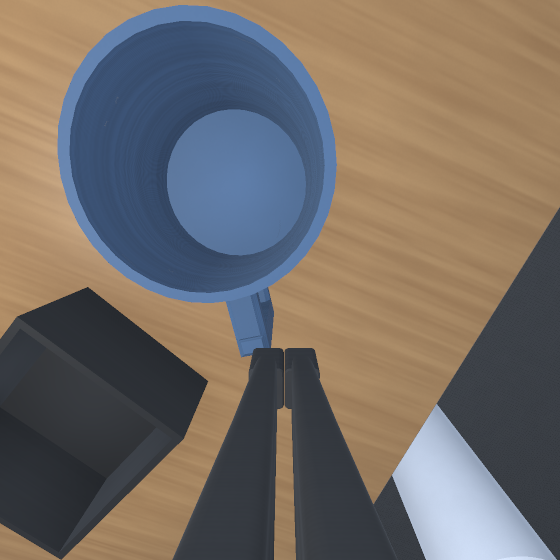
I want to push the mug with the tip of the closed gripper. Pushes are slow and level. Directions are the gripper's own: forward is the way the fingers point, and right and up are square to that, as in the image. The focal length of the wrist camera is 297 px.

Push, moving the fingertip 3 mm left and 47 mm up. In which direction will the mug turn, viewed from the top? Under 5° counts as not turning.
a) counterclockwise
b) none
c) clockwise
a

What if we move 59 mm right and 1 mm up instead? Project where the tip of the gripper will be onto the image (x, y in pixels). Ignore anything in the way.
[445, 362]

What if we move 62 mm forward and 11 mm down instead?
[283, 326]
